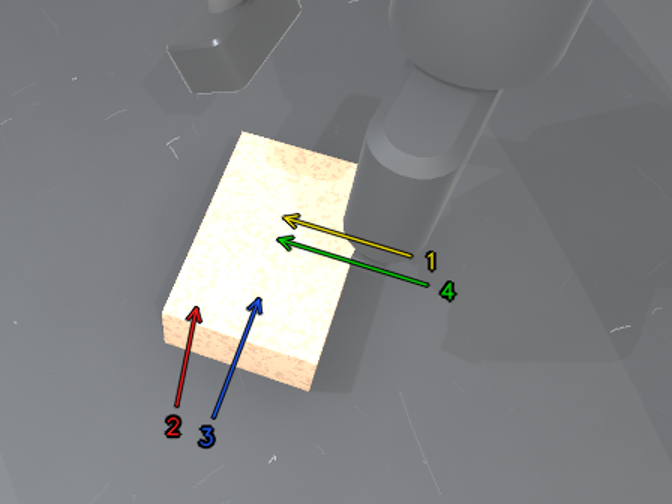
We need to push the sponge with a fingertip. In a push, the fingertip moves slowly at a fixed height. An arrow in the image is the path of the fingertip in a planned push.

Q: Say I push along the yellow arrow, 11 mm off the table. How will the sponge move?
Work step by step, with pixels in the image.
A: The push goes from (410, 256) to (284, 217).
In the image, it goes mostly left.
The center of mass is at (274, 255).
The push's line passes above the center of mass.
Pushing left, above the center of mass, turns it counterclockwise.
Answer: It slides, and turns counterclockwise by about 25° (seen from above).
